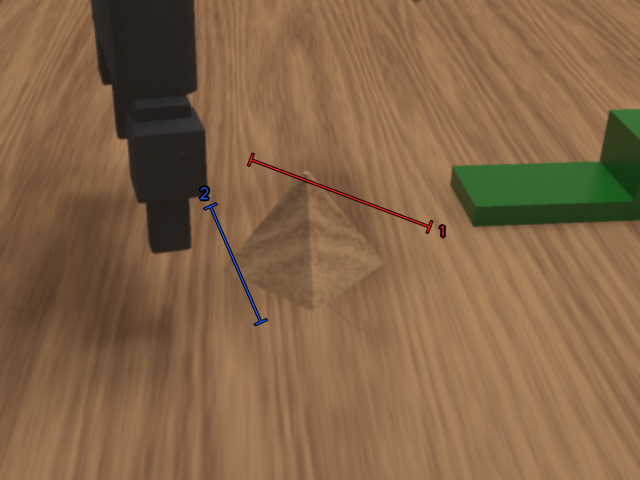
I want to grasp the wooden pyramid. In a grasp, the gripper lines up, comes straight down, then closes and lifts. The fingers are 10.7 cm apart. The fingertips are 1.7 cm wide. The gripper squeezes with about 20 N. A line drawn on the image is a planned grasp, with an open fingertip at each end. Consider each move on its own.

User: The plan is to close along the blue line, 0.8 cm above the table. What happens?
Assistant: It slips out of the fingers as they lift.

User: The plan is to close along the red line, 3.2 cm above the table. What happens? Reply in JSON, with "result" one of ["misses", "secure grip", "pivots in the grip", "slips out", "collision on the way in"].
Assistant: {"result": "misses"}
